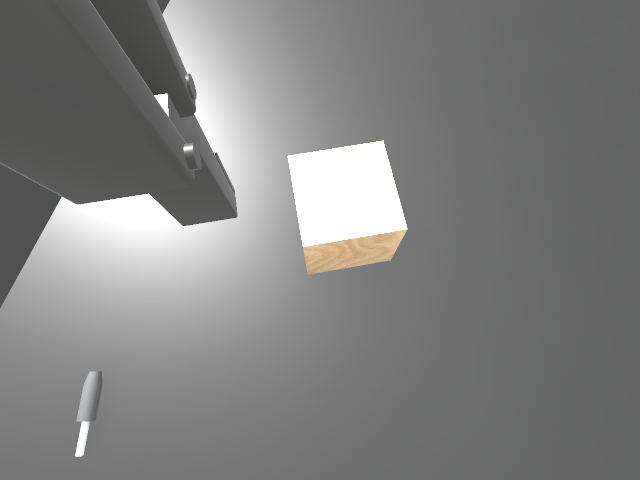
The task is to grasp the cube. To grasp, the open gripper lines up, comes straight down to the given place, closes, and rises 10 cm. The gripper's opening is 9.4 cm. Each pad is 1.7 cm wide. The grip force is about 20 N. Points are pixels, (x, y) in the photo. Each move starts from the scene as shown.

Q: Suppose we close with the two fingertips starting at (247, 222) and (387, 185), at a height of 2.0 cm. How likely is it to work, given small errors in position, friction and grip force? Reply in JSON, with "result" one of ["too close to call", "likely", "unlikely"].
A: {"result": "likely"}

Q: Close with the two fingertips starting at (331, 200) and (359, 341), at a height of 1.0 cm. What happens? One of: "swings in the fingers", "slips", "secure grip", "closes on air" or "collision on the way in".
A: collision on the way in

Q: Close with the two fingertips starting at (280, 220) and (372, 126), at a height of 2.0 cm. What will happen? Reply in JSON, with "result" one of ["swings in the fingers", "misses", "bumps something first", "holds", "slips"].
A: {"result": "slips"}

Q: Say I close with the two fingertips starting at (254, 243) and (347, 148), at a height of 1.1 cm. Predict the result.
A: It slips out as the fingers close.

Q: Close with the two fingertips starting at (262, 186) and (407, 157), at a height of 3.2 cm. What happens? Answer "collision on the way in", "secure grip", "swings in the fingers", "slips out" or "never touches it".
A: secure grip

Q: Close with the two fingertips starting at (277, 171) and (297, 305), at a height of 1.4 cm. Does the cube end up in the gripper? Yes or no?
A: No
